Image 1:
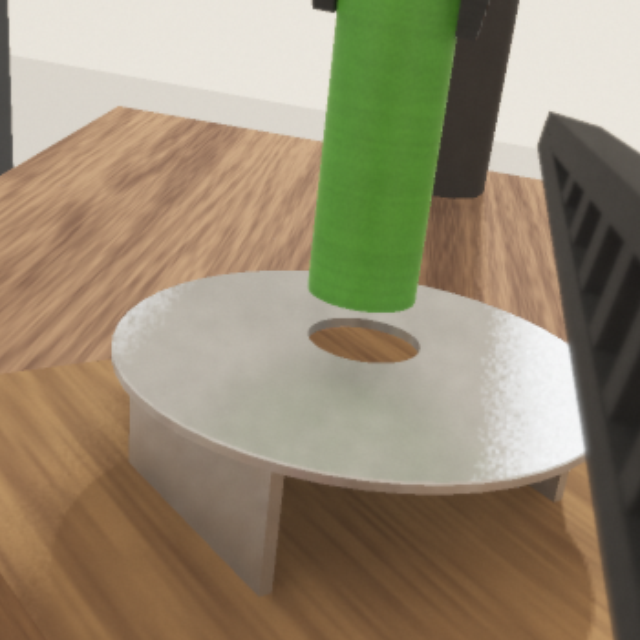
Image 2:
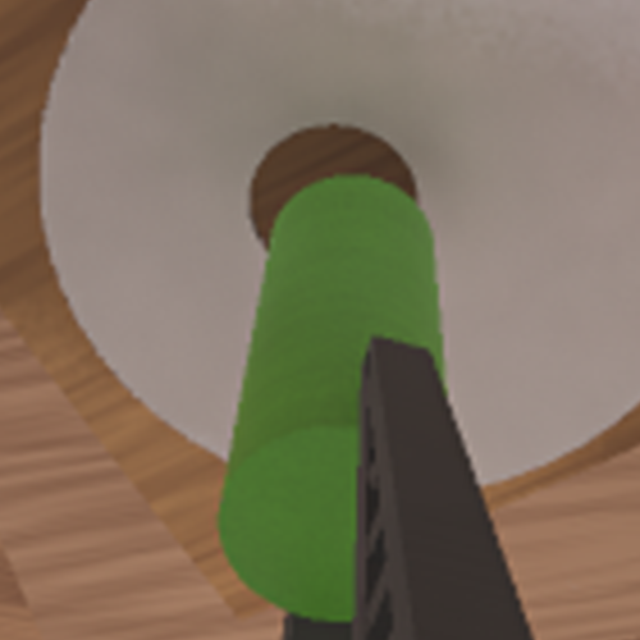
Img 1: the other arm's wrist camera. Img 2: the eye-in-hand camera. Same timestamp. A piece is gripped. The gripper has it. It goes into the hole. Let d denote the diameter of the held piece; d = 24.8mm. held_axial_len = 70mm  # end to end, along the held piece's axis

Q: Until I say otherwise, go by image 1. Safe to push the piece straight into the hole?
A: No. Shift the piece 2.1 mm right and 3.5 mm away from the camera. Then guide it straight in.
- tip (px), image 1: (361, 293)
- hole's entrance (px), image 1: (364, 339)
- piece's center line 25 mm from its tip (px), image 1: (376, 184)
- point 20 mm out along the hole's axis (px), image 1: (375, 259)
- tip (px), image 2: (352, 252)
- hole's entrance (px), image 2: (333, 204)
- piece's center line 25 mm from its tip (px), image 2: (348, 328)
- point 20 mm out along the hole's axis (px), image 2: (330, 255)
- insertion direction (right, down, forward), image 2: [0.01, -0.56, 0.83]
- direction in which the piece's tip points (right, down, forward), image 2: [0.02, -0.56, 0.83]
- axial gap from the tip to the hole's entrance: 12.7 mm
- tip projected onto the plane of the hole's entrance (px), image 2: (352, 220)
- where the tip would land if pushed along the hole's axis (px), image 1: (355, 343)
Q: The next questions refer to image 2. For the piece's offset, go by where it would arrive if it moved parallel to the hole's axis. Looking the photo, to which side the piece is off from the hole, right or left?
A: Right
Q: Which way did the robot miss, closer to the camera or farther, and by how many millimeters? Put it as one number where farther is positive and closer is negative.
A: +2.5 mm
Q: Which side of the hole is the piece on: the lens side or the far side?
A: the far side
